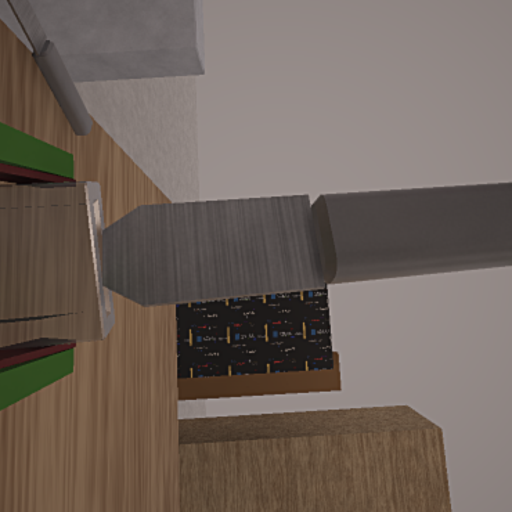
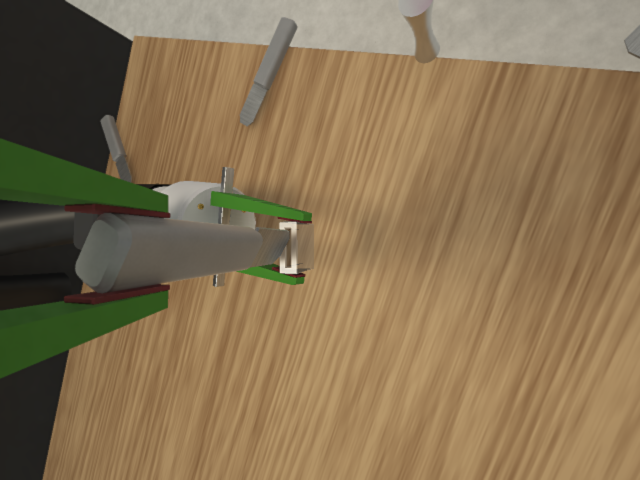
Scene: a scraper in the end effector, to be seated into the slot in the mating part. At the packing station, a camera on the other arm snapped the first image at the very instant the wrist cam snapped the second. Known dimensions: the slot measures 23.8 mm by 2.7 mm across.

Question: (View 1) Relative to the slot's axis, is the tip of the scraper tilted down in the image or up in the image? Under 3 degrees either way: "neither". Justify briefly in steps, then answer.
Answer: Tip at [103, 257]
50 mm back along its center line: [329, 239]
If it were straight, that would be at [329, 241]
The difference has a component of 2.2 px up in the image
At about 4.3 px/mm, that's 2.2 / 4.3 = 0.5 mm
Its back end leans asin(0.5 / 50) = 1° that way, so its tip points down in the image
Answer: neither
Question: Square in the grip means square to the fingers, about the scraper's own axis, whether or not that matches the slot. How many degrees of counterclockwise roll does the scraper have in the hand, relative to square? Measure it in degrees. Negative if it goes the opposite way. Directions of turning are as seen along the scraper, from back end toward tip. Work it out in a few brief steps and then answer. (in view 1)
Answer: Across its tip, its midline runs from [103, 285] to [103, 231]
Square in the fingers, that would run from [106, 286] to [99, 228]
So it's rolled about 30° clockwise
Answer: -30
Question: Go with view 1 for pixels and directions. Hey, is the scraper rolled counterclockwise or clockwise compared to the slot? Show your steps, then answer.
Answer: Across its tip, its midline runs from [103, 285] to [103, 231]
Matched to the slot, that would run from [106, 286] to [99, 228]
So it's rolled about 30° clockwise
Answer: Clockwise
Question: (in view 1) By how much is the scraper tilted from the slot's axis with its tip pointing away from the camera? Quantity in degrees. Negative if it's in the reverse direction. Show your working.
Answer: If it were straight, the scraper would be seen about 78° from end-on
It's seen about 77° from end-on
Its back end leans 78 - 77 = 1° closer to the camera, so its tip points farther from the camera
Answer: +1
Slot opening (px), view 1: [102, 258]
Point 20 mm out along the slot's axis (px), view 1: [195, 251]
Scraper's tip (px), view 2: [284, 247]
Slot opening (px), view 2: [288, 247]
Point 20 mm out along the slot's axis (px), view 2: [275, 248]
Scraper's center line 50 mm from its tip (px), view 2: [244, 248]
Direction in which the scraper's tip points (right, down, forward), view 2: [0.27, 0.01, 0.96]
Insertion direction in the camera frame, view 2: [0.27, 0.00, 0.96]
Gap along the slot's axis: 0.7 mm
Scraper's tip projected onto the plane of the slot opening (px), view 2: [284, 246]
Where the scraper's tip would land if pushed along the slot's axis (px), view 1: [99, 258]
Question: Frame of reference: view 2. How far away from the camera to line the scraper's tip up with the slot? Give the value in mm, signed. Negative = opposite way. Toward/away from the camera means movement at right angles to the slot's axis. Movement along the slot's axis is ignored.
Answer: -2.2
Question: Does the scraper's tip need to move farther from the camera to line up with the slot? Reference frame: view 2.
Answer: No
